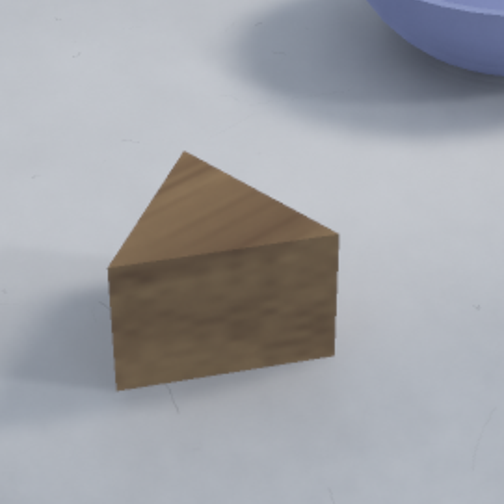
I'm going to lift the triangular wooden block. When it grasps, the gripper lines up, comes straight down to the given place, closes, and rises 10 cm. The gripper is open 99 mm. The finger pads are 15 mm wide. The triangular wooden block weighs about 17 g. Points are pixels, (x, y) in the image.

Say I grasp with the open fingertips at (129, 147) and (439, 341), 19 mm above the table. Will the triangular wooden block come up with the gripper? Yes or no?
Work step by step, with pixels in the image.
Way in: clear.
The fingers overlap it by 12 mm from their tips.
Width at the pads: 45 mm
Once gripped, the pads press on it head-on.
Weight: about 17 g
Center of mass: (211, 277), 13 mm horizontally from the middle of where it's gripped
The pads can hold that.
Answer: Yes
